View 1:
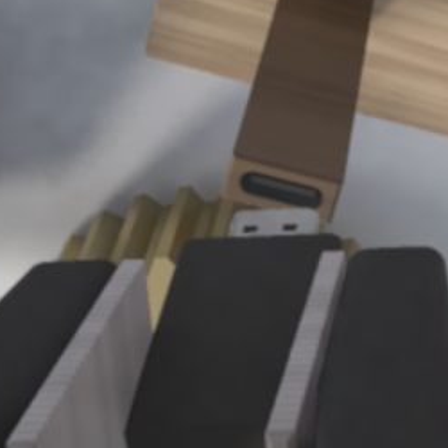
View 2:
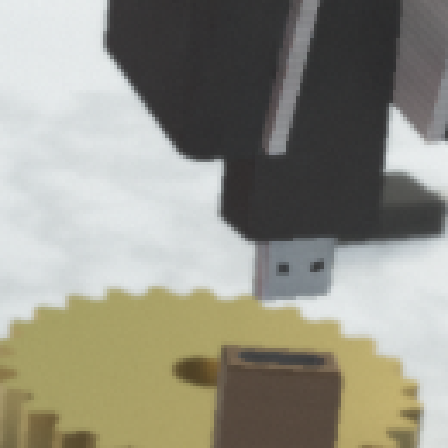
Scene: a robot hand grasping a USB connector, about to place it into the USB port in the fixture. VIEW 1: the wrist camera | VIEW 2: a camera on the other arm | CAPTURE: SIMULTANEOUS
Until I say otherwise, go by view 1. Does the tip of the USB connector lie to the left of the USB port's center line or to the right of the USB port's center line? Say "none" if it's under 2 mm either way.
none
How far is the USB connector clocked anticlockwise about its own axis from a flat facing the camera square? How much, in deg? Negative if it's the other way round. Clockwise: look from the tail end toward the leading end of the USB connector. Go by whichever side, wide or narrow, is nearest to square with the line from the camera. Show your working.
Across its leading end, its midline runs from (233, 220) to (319, 217)
Square to the camera, that would run from (233, 209) to (319, 227)
So it's rolled about 17° anticlockwise
Answer: 17
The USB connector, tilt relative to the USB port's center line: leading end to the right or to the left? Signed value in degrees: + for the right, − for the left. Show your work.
Leading end at (276, 218)
30 mm back along its center line: (224, 442)
If it were straight, that would be at (225, 442)
The difference has a component of 0.3 px to the left
At about 13.14 px/mm, that's 0.3 / 13.14 = 0.0 mm
Its tail end leans asin(0.0 / 30) = 0° that way
Answer: 0
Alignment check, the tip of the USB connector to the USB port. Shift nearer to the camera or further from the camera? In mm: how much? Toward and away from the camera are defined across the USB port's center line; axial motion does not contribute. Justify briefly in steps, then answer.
View 1: leading end at (276, 218), USB port at (281, 190)
View 2: leading end at (290, 294), USB port at (281, 358)
Let g be the gap along the axis, d the offset away from view 1's camera, and s the offset to the right in view 1
s ≈ 0.1 mm
In view 1 it looks 2.7 mm out along the axis: 0.57 g + 0.82 d = 2.7
In view 2 it looks 6.1 mm out along the axis: 0.91 g + 0.4 d - 0.09 s = 6.1
Solving: g = 7.6 mm, d = -2.0 mm
Answer: 2.0 mm further
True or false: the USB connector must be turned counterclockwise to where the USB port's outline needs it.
False
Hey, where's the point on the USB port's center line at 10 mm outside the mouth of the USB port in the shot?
(268, 249)
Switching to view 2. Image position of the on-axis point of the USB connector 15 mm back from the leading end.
(305, 147)
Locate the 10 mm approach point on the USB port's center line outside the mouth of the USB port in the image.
(290, 263)
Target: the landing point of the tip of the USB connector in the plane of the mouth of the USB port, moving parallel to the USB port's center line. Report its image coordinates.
(283, 366)
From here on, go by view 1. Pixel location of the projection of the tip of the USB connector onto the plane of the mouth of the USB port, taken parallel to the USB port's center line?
(286, 175)
